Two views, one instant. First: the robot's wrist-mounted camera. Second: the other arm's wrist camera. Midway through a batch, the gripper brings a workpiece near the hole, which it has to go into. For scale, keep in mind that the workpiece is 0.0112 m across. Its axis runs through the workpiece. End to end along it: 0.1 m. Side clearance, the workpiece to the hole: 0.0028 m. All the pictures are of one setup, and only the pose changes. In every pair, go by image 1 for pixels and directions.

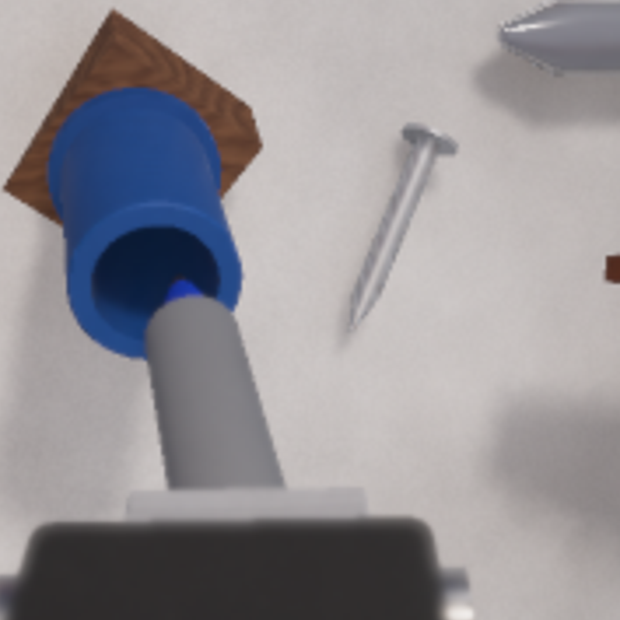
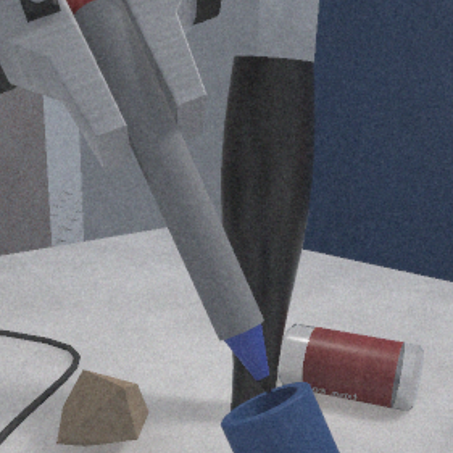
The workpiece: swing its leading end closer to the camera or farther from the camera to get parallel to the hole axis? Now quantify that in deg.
0°

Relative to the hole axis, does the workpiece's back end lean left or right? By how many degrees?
0°

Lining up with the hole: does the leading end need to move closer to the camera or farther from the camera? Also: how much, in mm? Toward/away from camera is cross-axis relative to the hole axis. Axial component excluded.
Farther, 1 mm

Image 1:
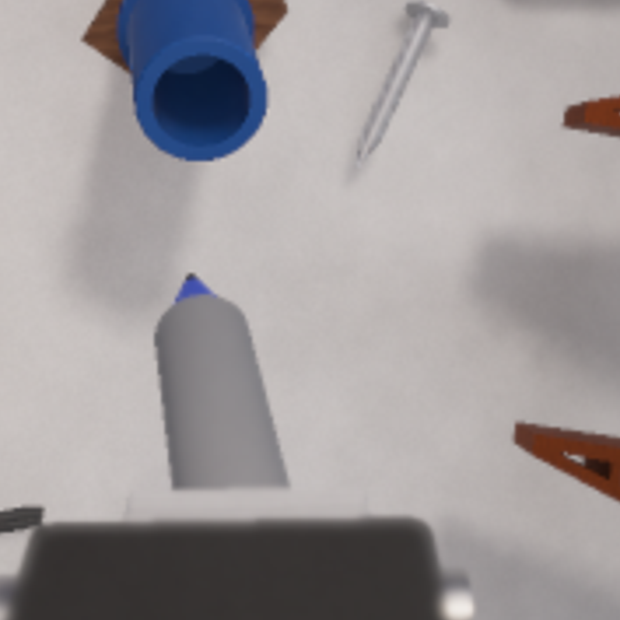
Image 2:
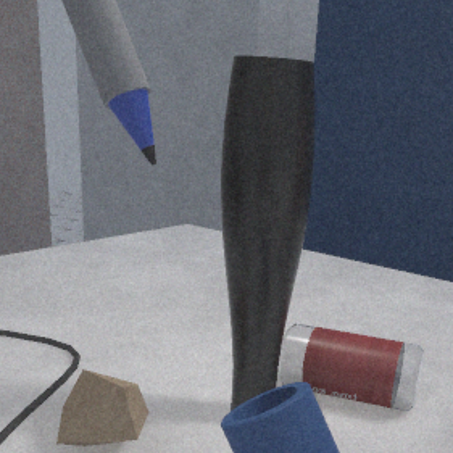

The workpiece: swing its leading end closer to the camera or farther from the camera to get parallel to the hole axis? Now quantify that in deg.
Closer, 3°

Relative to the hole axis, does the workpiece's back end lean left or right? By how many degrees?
Right, 1°

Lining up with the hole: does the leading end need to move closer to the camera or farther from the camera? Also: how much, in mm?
Farther, 1 mm
